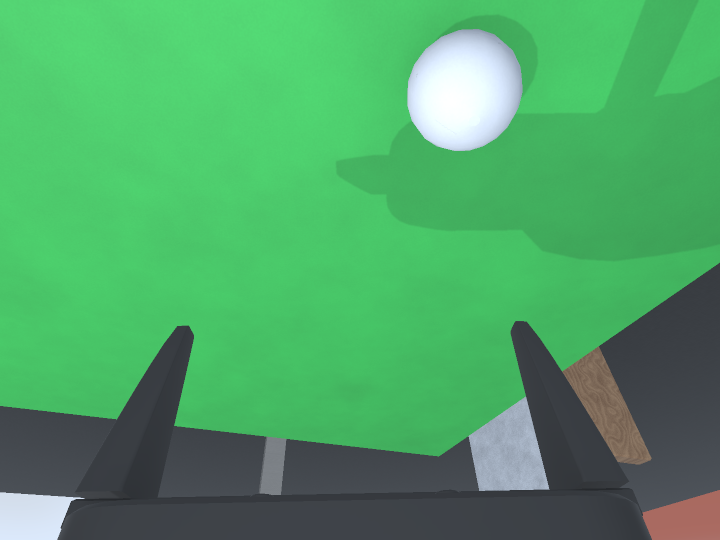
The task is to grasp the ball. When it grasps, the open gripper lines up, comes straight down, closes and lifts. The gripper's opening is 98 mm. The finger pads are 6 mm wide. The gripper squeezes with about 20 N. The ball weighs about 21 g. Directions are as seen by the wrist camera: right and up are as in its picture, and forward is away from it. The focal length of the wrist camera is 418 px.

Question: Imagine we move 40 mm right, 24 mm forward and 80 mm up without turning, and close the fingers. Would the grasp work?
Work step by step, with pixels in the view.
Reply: Open fingertips: (329, 97) and (598, 96)
Their height above the table: 24 mm
Way in: clear.
The fingers overlap it by 17 mm from their tips.
Width at the pads: 39 mm
Once gripped, the pads press on it about 10° from head-on.
Weight: about 21 g
Center of mass: (462, 93), 0 mm horizontally from the middle of where it's gripped
The pads can hold that.
Answer: Yes.
